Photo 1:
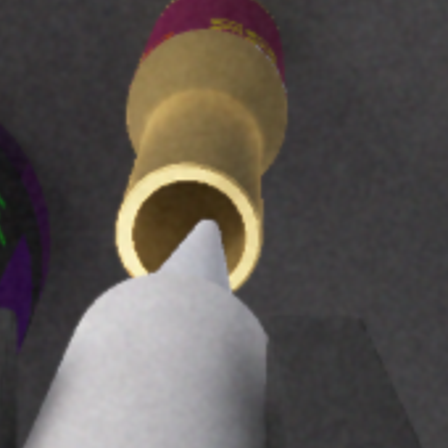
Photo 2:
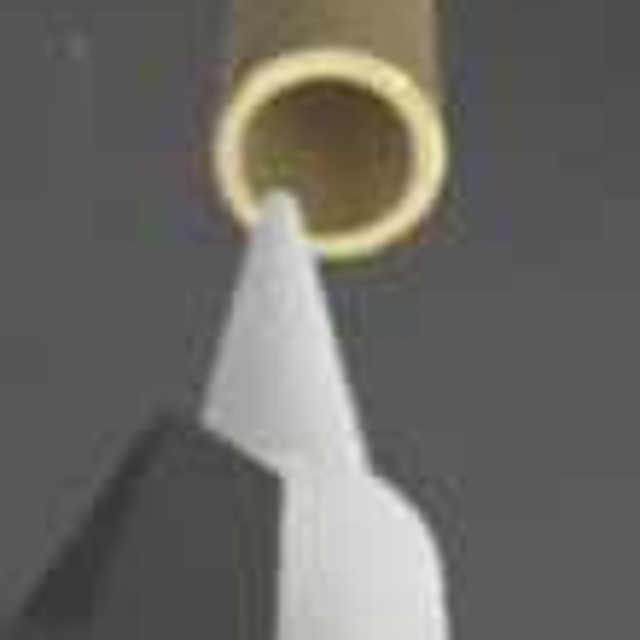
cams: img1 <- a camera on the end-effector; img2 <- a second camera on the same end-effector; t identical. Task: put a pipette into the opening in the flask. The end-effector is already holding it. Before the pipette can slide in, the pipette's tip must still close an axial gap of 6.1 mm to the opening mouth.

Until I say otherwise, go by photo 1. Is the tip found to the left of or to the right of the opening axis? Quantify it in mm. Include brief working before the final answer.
Tip at (207, 230), opening at (188, 235)
Gap along the axis ≈ 6.1 mm
Pushed straight in, it lands at (209, 214)
Its miss has a component of 17.8 px to the right
Scale that way ≈ 9.32 px/mm
Offset = 17.8 / 9.32 = 1.9 mm
Answer: Right, 1.9 mm
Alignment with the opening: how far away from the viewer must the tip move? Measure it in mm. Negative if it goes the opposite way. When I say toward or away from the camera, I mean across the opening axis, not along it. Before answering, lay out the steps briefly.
Photo 1: tip at (207, 230), opening at (188, 235)
Photo 2: tip at (278, 208), opening at (327, 157)
Let g be the gap along the axis, d the offset away from photo 1's camera, and s the offset to the right in photo 1
s ≈ 1.9 mm
In photo 1 it looks -0.8 mm out along the axis: 0.29 g + 0.96 d - 0.02 s = -0.8
In photo 2 it looks 3.5 mm out along the axis: 0.43 g - 0.71 d - 0.55 s = 3.5
Solving: g = 6.2 mm, d = -2.7 mm
Answer: +2.7
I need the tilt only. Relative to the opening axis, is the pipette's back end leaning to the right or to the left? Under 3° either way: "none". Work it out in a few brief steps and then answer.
Tip at (207, 230)
50 mm back along its center line: (158, 423)
If it were straight, that would be at (187, 427)
The difference has a component of 28.6 px to the left
At about 13.82 px/mm, that's 28.6 / 13.82 = 2.1 mm
Its back end leans asin(2.1 / 50) = 2° that way, so its tip points to the right
Answer: none
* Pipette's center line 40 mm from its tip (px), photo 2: (278, 582)
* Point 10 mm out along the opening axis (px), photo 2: (325, 225)
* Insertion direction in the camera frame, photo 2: [0.05, -0.35, 0.93]
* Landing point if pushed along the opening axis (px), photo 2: (281, 167)
